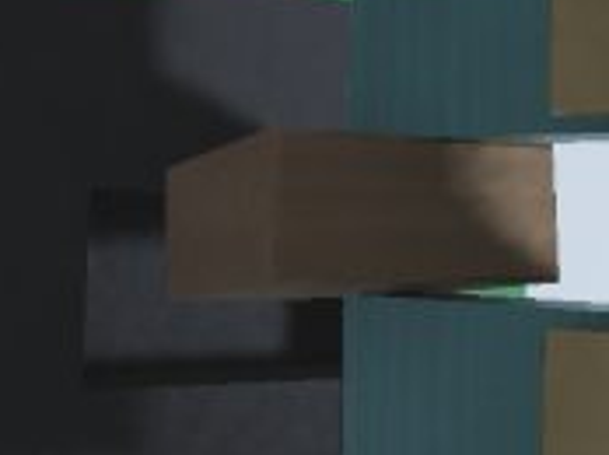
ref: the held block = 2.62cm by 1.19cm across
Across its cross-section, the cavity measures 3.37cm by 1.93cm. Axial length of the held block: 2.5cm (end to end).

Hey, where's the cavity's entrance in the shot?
(247, 288)

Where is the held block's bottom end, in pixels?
(297, 236)

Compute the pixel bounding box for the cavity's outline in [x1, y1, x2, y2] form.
[82, 186, 390, 390]

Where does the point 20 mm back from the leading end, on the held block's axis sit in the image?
(398, 215)

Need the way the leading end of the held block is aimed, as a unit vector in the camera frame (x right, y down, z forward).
[-0.52, 0.12, 0.85]

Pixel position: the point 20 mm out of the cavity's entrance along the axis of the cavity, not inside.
(345, 302)

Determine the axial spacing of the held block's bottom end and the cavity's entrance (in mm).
10.3 mm

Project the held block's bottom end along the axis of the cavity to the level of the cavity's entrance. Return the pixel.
(250, 234)

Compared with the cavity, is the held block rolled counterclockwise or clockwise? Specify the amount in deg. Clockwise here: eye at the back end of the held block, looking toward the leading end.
counterclockwise, 1 deg

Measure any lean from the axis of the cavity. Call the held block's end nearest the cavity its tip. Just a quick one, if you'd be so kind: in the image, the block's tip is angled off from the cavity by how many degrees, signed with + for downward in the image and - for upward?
+6°

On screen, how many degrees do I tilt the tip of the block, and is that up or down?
6°, up

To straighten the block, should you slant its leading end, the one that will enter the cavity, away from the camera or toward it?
toward

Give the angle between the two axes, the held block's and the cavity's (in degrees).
7 deg
